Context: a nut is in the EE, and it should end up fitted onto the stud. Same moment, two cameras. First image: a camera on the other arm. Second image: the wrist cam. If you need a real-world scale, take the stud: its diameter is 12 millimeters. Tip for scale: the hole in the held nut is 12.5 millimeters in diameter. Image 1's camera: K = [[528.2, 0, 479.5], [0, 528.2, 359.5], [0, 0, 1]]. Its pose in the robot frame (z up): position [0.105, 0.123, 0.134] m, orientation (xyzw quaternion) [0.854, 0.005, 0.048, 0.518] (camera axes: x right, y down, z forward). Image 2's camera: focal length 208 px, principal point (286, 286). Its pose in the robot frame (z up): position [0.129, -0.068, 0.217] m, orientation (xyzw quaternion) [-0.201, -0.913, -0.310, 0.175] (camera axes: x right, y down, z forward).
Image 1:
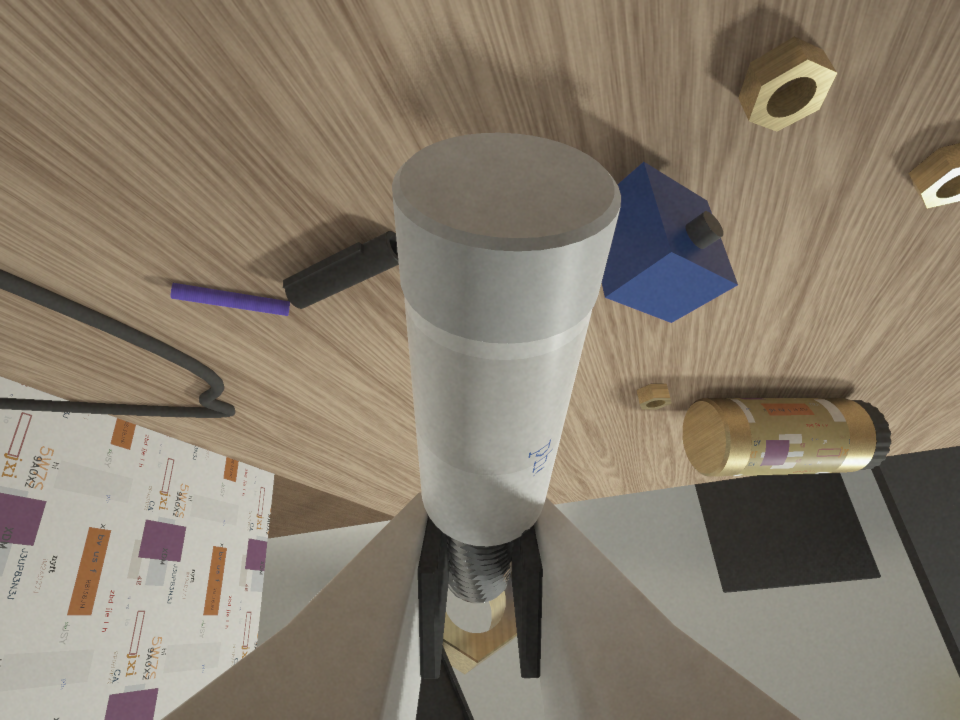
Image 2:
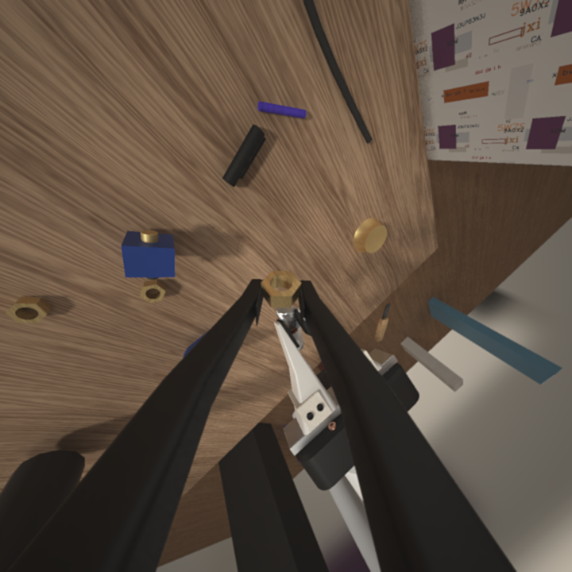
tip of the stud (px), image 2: (284, 306)
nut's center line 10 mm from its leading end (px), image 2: (281, 283)
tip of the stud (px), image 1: (477, 569)
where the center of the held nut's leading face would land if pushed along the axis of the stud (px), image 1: (476, 569)
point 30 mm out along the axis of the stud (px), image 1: (472, 626)
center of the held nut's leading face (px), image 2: (281, 295)
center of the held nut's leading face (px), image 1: (474, 597)

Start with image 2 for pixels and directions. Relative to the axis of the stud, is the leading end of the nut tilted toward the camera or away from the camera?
toward
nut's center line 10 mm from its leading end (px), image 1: (462, 612)

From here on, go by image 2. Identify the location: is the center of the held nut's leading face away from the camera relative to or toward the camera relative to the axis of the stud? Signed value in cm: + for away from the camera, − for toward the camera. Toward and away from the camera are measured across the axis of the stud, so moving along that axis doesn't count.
0.0

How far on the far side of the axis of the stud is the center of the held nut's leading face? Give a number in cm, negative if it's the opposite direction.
0.0
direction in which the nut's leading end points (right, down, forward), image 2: [-0.03, 0.69, 0.72]
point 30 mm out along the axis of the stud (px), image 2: (276, 278)
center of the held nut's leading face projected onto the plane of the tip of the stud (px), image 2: (284, 306)
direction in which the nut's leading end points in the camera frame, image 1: [0.25, -0.64, -0.73]
